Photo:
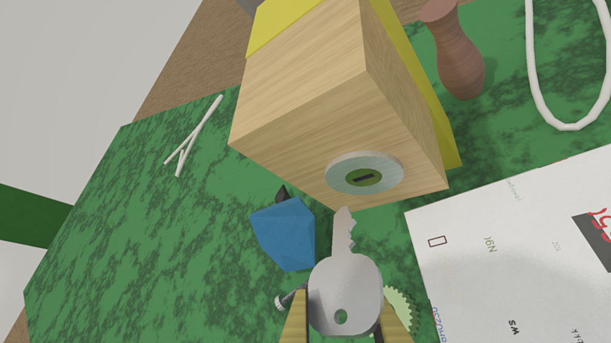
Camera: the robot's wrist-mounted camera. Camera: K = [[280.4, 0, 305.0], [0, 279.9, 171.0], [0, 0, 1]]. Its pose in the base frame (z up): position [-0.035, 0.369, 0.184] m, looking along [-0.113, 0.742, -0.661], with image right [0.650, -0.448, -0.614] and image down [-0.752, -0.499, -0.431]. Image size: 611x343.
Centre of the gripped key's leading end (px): [345, 208]
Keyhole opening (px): [363, 177]
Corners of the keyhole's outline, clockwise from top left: [351, 179], [372, 172], [375, 176], [355, 182]
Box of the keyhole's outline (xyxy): [351, 172, 375, 182]
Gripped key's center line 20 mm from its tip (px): [344, 260]
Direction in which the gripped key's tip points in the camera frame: [0.11, -0.74, 0.66]
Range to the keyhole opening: 11.0 cm
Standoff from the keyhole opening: 12.5 mm
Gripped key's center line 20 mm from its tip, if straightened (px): [347, 264]
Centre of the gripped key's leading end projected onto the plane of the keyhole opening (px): [344, 178]
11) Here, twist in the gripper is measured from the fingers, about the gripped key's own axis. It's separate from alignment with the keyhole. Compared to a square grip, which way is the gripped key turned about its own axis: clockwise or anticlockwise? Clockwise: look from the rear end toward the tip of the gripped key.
Anticlockwise
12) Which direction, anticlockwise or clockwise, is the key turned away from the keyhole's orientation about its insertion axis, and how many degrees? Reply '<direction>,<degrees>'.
clockwise,9
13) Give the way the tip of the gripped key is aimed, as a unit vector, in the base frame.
[0.56, 0.81, -0.19]
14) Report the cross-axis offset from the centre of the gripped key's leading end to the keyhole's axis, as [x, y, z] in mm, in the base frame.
[4.8, -3.7, -3.8]
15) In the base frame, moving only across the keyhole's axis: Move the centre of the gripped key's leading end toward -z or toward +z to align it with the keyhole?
-z
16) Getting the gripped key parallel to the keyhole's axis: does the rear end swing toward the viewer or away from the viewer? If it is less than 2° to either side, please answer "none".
Away
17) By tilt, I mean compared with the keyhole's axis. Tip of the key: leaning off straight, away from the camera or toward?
Away
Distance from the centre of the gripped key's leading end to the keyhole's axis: 7.2 mm
